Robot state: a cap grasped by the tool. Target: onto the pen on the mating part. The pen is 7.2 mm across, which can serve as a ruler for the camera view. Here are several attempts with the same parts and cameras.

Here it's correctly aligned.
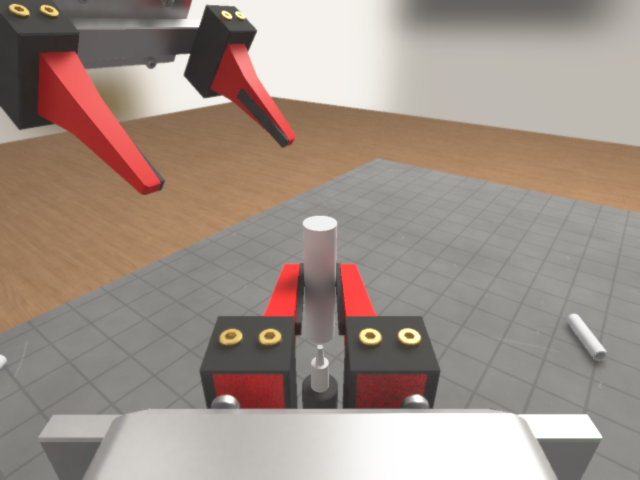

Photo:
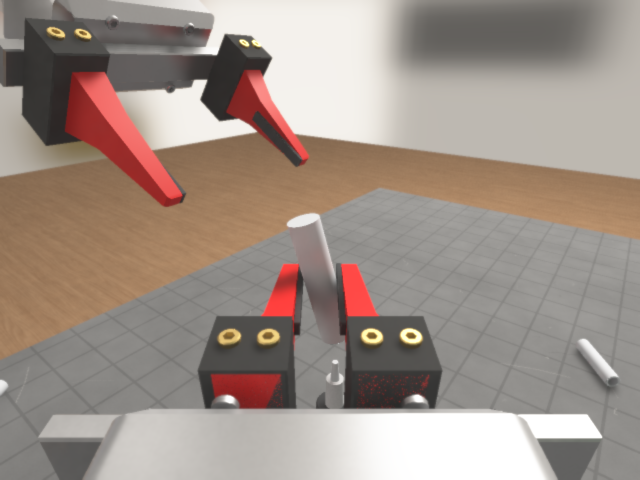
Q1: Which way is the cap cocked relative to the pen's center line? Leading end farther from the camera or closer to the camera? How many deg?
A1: closer, 1°
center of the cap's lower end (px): (335, 335)
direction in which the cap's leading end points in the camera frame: [0.24, 0.90, 0.37]

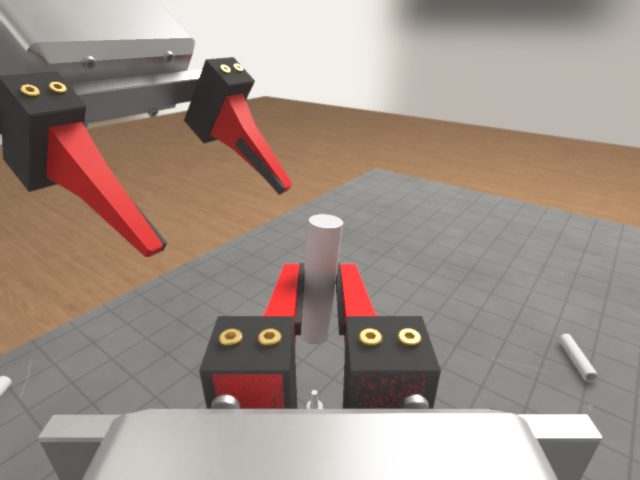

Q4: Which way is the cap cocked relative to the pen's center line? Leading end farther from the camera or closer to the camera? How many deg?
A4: closer, 3°
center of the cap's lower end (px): (314, 335)
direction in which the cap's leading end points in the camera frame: [-0.09, 0.90, 0.44]

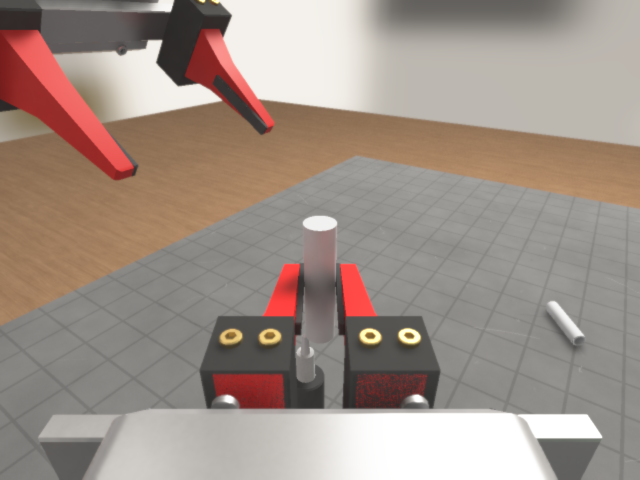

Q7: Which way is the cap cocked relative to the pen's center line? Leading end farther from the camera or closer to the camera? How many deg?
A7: 0°
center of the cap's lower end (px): (319, 334)
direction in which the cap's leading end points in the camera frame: [0.00, 0.88, 0.48]

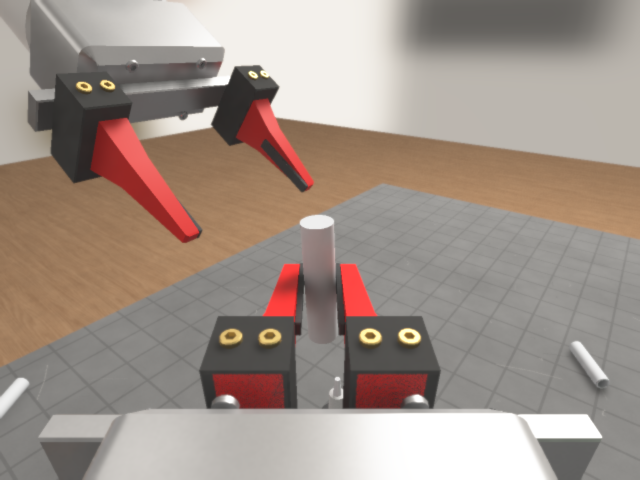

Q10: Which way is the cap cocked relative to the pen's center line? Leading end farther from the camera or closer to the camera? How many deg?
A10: farther, 1°
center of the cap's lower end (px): (322, 334)
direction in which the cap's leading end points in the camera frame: [0.05, 0.89, 0.45]

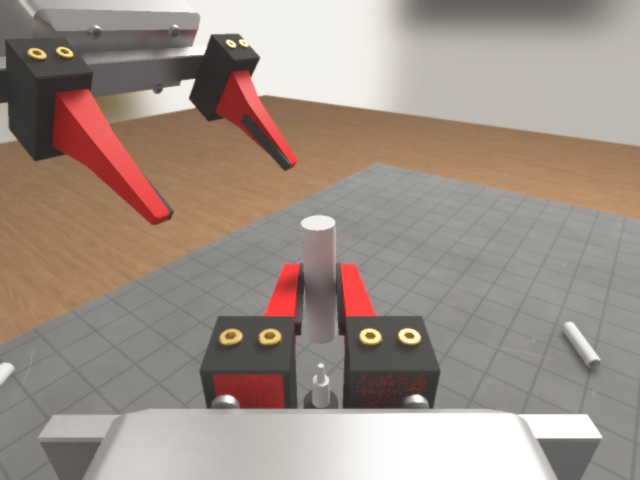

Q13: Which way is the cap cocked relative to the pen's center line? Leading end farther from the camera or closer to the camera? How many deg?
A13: closer, 1°
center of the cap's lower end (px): (321, 334)
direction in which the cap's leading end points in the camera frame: [0.03, 0.88, 0.47]

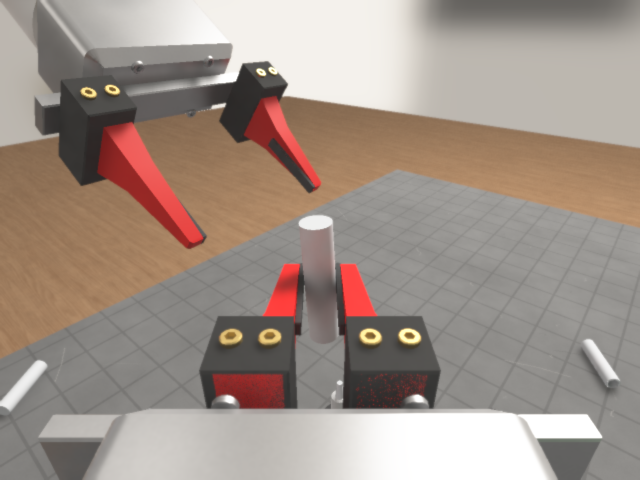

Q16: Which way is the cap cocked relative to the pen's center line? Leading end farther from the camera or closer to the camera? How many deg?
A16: closer, 1°
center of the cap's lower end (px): (324, 334)
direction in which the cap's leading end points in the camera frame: [0.06, 0.89, 0.46]
